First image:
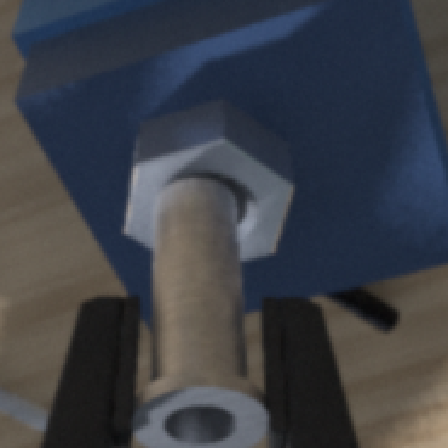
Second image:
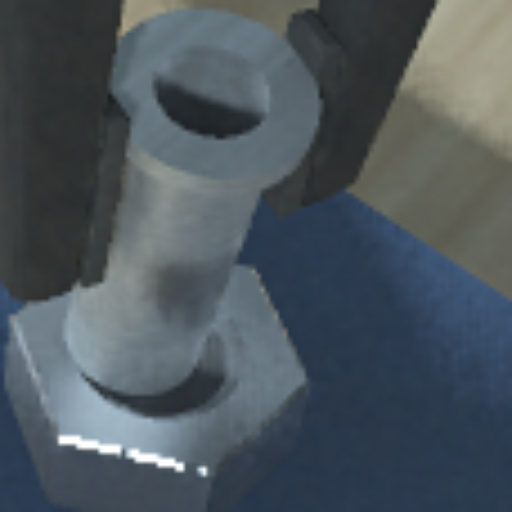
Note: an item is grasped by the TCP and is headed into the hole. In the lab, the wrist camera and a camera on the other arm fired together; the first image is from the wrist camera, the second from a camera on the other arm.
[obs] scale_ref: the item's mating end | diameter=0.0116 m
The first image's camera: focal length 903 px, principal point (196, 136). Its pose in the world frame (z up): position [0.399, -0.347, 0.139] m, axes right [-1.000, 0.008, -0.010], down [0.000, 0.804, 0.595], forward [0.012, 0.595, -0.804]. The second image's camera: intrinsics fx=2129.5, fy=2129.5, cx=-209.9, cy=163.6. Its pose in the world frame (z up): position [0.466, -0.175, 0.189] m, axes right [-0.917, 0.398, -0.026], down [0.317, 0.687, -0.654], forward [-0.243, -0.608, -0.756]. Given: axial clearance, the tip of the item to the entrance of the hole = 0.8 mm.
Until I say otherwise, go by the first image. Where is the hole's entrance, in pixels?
(207, 212)
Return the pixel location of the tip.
(195, 206)
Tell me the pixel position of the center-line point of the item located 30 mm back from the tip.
(199, 397)
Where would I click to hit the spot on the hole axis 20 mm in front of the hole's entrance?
(207, 318)
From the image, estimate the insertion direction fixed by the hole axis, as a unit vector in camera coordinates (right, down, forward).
[0.01, -0.59, 0.80]
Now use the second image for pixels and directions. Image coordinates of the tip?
(133, 335)
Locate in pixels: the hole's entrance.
(159, 348)
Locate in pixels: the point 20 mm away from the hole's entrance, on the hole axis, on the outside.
(186, 196)
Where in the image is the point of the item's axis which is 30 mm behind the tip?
(202, 121)
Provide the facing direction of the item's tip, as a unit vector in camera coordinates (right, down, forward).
[-0.04, 0.59, 0.81]
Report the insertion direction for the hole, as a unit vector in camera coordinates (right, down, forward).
[0.03, 0.65, 0.76]
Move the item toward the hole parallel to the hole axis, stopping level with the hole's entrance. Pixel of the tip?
(132, 341)
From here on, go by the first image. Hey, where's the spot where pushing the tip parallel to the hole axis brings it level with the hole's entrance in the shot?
(195, 203)
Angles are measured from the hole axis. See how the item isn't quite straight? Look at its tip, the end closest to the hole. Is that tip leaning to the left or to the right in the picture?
Left
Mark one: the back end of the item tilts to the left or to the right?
right
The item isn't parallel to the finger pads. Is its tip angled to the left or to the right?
Left
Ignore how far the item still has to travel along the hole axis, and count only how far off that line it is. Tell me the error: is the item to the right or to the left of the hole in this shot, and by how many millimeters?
To the left, 2 millimeters
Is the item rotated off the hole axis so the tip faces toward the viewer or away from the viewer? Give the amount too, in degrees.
Toward, 6 degrees
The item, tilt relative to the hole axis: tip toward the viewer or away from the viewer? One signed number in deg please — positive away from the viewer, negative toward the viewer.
-6
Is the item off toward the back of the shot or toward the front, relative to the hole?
Toward the front
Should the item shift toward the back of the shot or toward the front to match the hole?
Toward the back
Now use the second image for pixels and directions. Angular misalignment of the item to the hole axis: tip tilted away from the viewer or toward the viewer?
Away
